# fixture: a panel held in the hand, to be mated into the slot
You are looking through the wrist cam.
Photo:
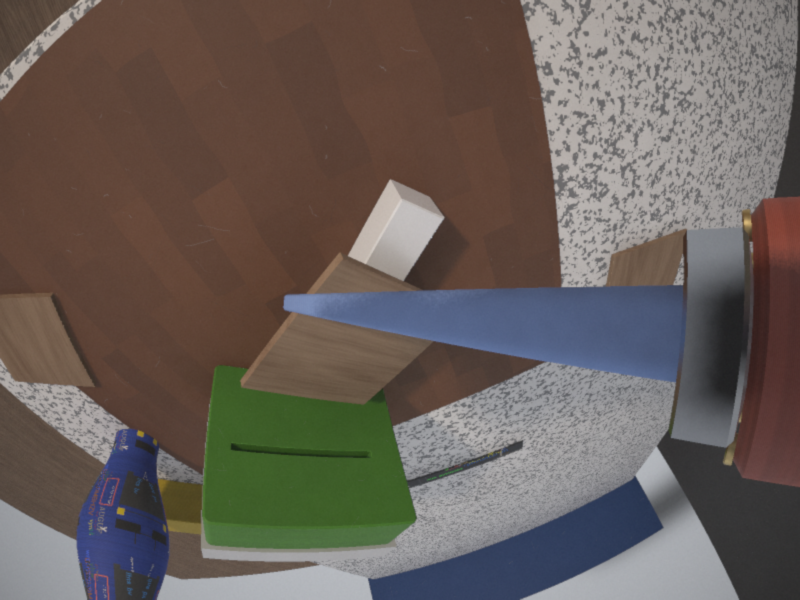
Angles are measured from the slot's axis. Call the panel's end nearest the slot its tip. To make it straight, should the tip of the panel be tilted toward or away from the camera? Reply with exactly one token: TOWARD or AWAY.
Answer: AWAY
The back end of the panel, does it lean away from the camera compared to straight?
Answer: Yes
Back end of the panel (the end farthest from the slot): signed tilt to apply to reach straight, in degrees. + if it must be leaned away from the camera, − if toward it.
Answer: -7°
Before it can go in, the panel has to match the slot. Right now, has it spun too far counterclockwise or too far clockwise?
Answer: counterclockwise
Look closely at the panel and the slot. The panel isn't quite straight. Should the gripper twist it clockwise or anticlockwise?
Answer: clockwise
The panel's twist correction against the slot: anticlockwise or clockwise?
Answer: The twist correction is clockwise.
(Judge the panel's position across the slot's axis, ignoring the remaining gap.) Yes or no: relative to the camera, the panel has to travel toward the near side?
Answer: Yes
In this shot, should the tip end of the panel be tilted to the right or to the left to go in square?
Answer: It should be tilted to the right.
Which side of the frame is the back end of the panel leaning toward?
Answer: Right
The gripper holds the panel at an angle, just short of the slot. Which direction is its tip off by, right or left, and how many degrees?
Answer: Left, 18 degrees
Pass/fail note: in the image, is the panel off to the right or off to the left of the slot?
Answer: Off to the left
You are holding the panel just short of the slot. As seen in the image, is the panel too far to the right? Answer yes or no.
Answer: No
